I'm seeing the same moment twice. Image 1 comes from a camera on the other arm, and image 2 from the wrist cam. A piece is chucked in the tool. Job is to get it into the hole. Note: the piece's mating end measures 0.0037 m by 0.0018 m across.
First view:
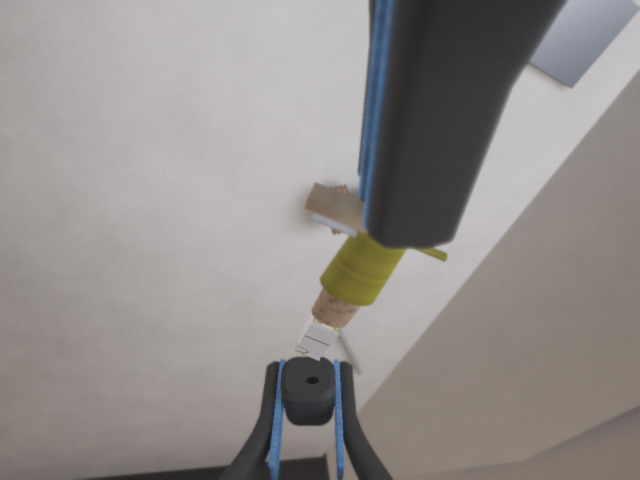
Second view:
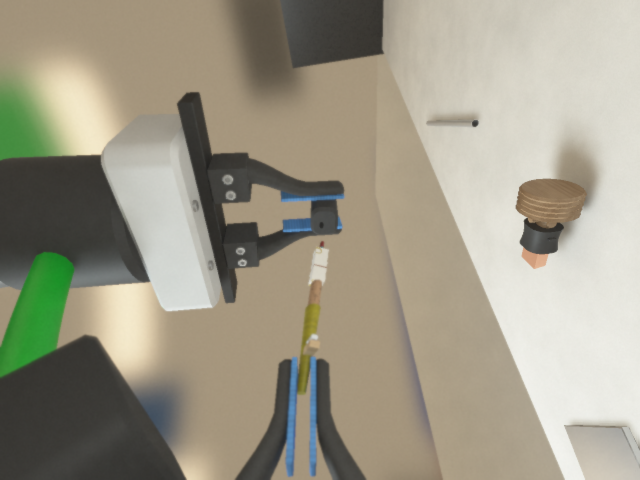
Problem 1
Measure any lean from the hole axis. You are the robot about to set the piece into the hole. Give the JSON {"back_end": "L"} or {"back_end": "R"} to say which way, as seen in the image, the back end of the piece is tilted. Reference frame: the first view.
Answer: {"back_end": "R"}

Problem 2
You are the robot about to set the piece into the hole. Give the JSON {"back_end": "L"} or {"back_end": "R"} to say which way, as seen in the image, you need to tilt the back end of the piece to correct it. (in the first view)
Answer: {"back_end": "L"}

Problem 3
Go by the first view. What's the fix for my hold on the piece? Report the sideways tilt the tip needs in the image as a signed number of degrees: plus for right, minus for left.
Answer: 15°

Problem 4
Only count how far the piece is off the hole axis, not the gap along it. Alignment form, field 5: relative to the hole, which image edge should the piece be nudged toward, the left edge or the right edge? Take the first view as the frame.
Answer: Right edge

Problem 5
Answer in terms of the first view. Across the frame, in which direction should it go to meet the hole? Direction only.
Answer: right

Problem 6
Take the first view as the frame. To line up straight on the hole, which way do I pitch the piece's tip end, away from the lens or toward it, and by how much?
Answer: Toward the lens, 9°

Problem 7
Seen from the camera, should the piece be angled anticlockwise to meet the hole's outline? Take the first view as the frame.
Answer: Yes

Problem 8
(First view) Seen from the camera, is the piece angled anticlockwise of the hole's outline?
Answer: No

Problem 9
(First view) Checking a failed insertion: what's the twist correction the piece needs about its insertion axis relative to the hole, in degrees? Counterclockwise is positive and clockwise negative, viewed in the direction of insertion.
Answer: 15°

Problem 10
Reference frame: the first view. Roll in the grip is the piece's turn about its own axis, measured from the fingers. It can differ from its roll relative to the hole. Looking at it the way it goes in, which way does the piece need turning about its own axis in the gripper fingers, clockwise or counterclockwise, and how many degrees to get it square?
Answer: 14° counterclockwise
